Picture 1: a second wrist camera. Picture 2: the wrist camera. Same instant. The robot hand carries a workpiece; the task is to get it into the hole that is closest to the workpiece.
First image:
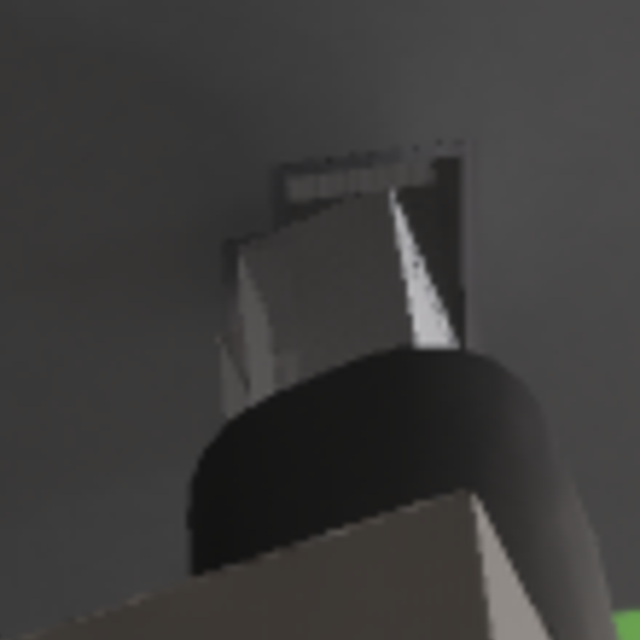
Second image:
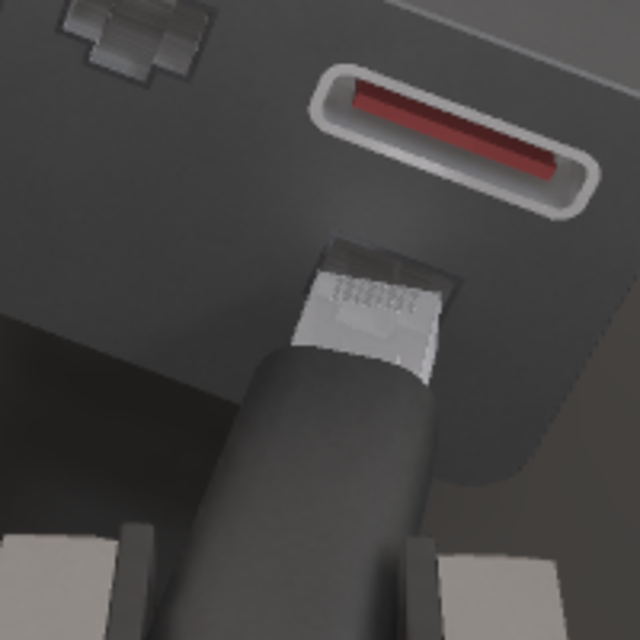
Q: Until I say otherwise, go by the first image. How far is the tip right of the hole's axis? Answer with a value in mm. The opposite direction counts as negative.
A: -0.9

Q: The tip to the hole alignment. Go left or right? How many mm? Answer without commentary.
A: right, 0.9 mm

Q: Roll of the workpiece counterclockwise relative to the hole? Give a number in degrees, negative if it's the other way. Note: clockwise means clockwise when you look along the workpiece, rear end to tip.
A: 18

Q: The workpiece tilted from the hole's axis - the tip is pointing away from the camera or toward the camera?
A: away

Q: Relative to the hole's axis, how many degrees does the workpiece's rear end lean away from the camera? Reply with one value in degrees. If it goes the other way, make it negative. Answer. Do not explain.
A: -7
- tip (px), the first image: x=363, y=328
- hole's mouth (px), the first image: x=378, y=287
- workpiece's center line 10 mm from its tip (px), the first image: x=383, y=461
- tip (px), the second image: x=377, y=309
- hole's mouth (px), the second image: x=382, y=286
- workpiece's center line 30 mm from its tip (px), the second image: x=305, y=542
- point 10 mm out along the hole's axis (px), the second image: x=375, y=357
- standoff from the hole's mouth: 2.5 mm
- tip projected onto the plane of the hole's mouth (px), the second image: x=379, y=292
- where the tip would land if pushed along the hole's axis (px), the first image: x=358, y=290

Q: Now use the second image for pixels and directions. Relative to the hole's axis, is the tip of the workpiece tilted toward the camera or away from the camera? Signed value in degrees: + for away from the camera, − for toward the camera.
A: 2

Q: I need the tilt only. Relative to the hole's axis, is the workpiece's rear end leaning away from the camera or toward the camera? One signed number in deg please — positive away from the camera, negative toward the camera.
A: -2
